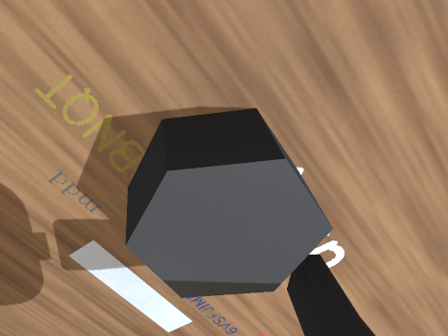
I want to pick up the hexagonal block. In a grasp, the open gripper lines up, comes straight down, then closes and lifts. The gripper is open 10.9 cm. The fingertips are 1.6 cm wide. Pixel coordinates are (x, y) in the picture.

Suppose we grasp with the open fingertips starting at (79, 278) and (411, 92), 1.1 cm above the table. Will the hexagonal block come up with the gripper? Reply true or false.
true
